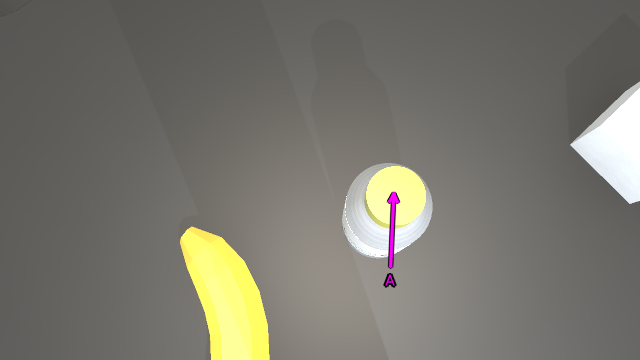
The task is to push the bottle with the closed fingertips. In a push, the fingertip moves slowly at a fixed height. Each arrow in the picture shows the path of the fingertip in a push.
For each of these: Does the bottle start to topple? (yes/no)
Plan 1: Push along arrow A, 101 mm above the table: yes
